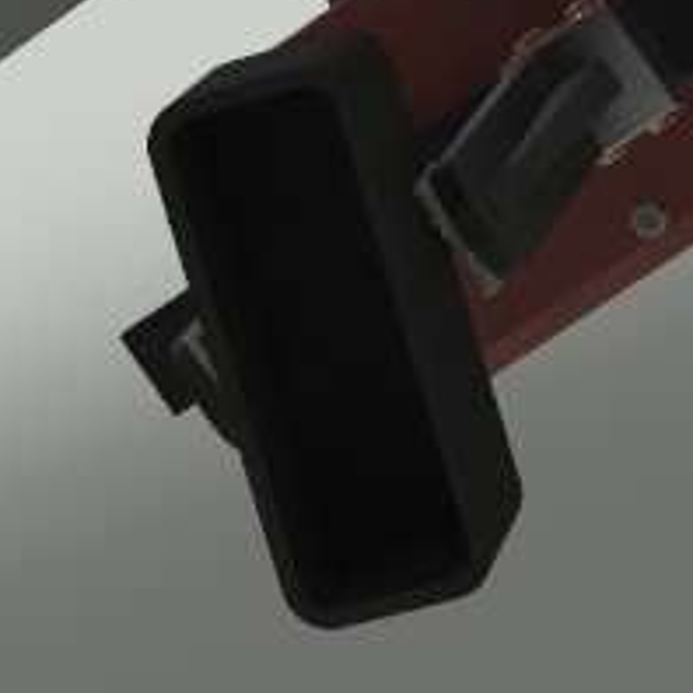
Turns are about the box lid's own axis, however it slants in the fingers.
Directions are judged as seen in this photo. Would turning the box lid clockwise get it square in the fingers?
no
